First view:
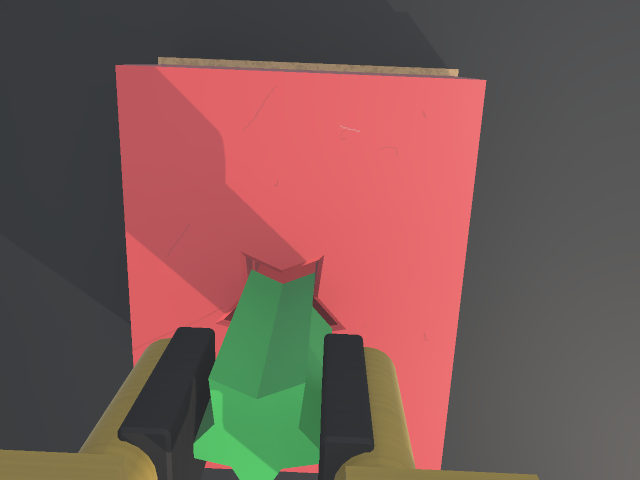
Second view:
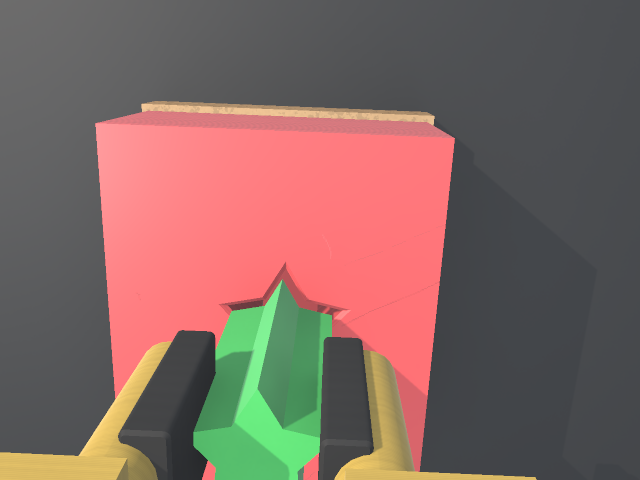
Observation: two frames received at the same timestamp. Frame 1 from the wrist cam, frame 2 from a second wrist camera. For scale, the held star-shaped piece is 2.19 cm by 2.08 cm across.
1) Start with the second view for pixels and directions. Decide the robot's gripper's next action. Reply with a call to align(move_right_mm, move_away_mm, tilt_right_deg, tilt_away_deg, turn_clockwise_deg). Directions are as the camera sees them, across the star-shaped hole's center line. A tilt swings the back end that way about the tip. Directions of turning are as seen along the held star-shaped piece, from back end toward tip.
align(0.6, 0.3, 0, 0, 0)
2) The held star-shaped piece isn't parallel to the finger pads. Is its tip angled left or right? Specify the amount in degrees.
0 degrees
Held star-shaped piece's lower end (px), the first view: (282, 311)
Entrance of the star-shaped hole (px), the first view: (280, 306)
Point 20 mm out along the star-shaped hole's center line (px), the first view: (271, 349)
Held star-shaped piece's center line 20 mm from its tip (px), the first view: (273, 355)
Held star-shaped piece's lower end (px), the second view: (281, 328)
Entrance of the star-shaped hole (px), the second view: (284, 326)
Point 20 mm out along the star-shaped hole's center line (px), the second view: (276, 372)
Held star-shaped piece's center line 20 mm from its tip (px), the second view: (272, 374)
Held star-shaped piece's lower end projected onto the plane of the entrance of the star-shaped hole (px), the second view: (282, 325)
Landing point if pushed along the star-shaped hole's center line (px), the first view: (283, 308)
